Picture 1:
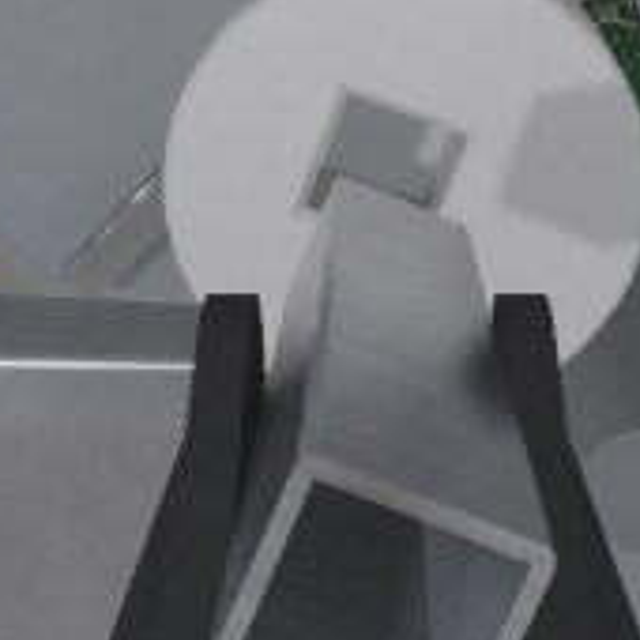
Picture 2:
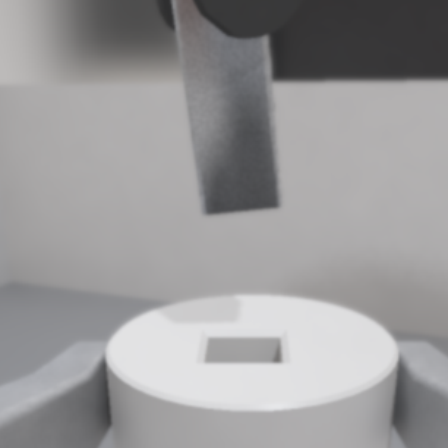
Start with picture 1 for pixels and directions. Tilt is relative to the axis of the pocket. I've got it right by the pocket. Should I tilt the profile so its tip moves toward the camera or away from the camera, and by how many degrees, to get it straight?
Tip toward the camera, 6.3°

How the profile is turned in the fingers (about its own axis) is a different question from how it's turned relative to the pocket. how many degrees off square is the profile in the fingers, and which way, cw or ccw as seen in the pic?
22.7° cw

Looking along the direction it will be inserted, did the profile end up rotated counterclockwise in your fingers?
No

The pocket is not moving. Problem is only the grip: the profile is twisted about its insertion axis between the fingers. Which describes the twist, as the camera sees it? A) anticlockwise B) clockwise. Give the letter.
B
